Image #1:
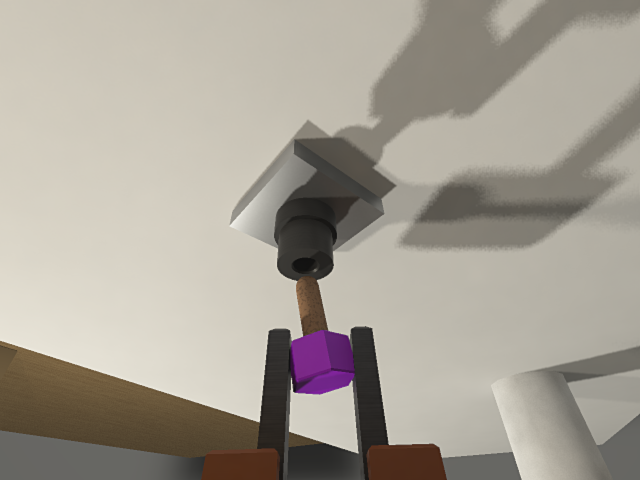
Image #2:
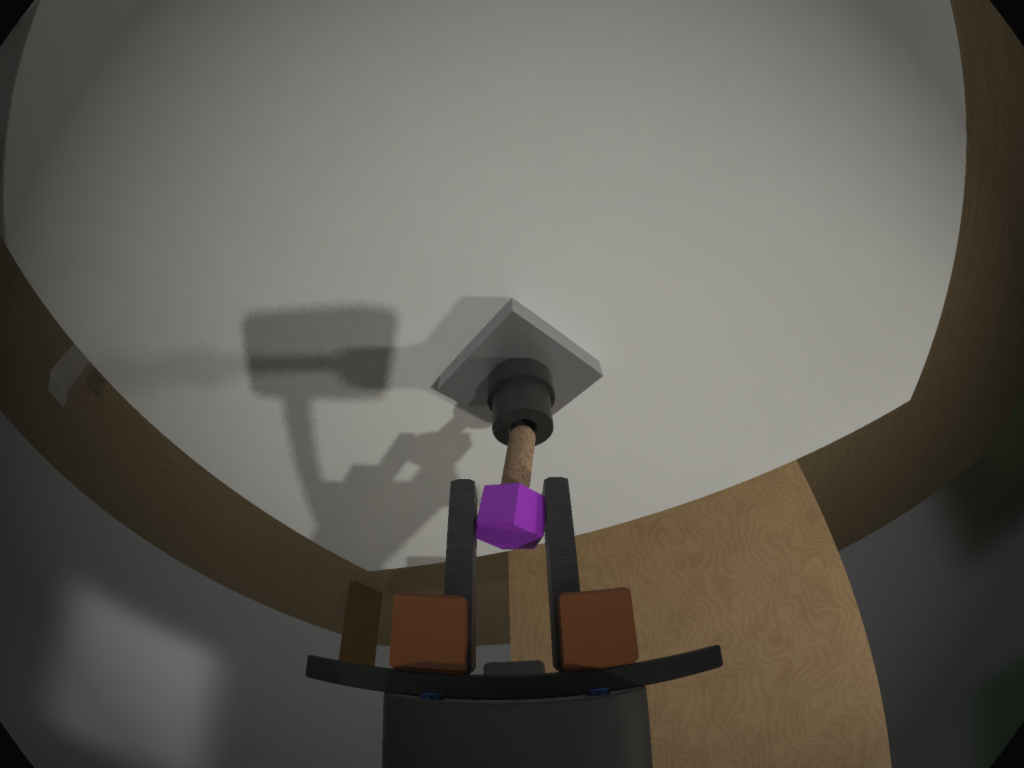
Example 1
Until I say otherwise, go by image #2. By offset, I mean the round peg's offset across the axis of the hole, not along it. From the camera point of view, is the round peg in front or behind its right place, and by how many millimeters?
In front, 3.9 mm
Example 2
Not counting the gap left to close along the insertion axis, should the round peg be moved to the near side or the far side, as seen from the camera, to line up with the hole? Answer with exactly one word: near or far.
far
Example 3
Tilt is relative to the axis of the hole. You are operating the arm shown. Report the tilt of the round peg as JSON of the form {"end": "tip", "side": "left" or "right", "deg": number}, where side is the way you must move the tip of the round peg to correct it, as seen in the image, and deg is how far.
{"end": "tip", "side": "left", "deg": 9}
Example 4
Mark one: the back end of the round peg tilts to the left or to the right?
left
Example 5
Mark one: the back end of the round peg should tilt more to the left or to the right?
right
